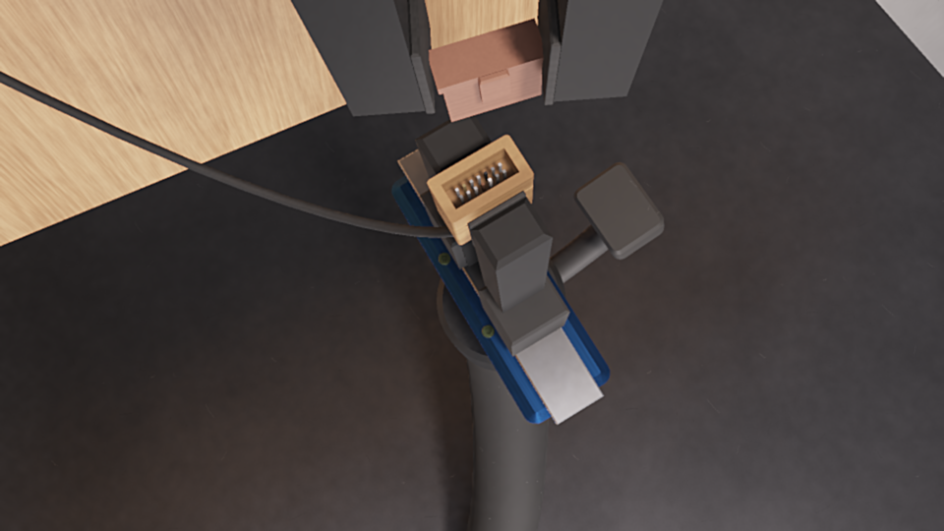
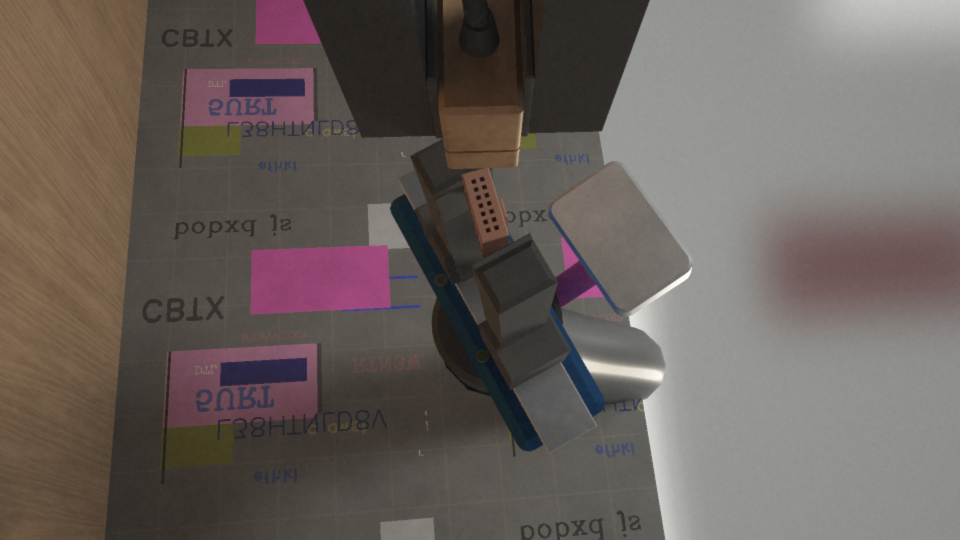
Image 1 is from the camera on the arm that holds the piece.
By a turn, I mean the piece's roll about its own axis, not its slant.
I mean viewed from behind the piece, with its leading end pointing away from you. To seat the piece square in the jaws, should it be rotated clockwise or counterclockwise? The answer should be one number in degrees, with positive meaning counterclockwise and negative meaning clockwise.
-13

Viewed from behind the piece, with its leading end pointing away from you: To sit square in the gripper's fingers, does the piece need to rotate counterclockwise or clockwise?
clockwise

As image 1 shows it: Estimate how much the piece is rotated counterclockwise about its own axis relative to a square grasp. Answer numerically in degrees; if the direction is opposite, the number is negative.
+13

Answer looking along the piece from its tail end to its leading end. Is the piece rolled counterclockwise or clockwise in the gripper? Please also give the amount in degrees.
counterclockwise, 13°
